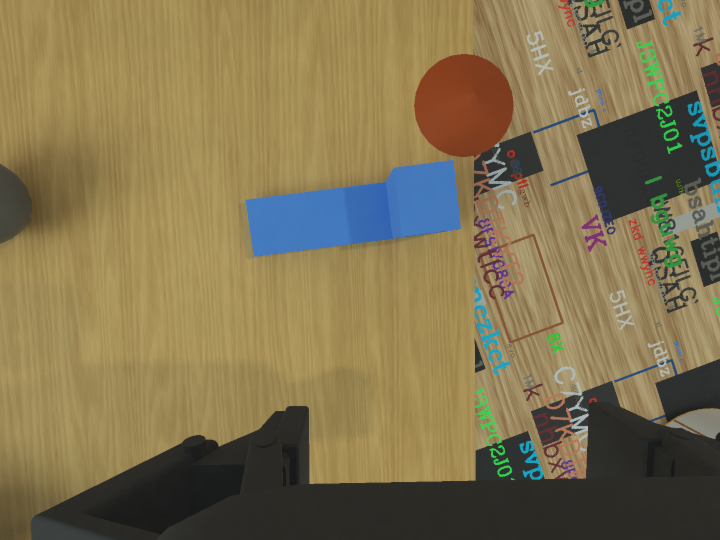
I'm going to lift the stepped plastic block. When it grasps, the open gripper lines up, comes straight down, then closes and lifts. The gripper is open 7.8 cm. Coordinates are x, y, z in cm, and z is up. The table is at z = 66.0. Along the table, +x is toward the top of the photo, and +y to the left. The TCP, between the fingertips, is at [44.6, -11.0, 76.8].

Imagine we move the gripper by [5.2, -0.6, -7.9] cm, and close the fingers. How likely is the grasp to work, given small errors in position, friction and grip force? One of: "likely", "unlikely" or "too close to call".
too close to call

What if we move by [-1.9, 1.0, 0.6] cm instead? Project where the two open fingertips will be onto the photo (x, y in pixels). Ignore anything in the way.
[269, 531] and [562, 525]
